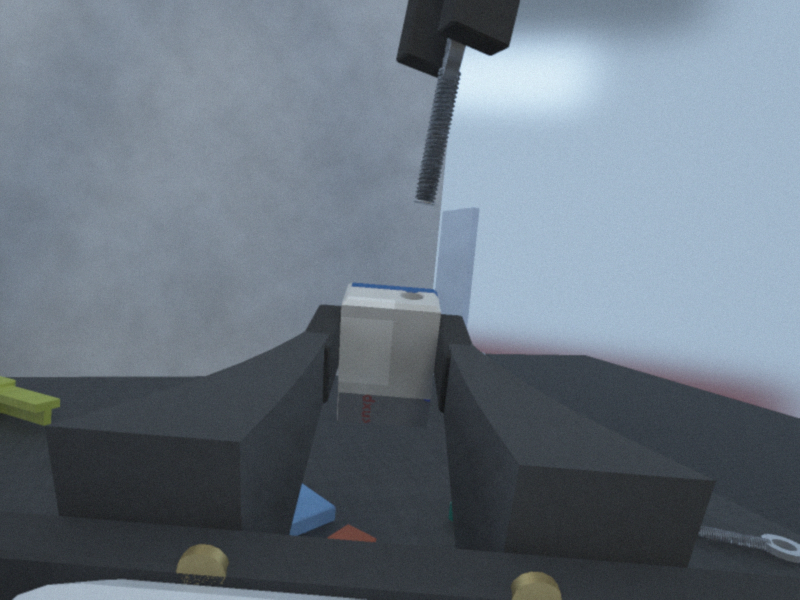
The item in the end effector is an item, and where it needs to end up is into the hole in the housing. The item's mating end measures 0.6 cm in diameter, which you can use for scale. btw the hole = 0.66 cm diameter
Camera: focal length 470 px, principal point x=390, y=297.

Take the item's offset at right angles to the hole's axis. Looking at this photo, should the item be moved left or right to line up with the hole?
It should be moved left.

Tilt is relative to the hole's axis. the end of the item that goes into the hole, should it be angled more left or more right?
right

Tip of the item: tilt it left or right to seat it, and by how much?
Right by 6°

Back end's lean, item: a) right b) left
a

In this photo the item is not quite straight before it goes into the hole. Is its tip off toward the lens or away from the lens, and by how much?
Toward the lens, 14°

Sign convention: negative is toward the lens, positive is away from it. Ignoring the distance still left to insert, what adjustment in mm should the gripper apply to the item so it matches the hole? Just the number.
2.1

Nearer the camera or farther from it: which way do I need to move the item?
Farther from it.
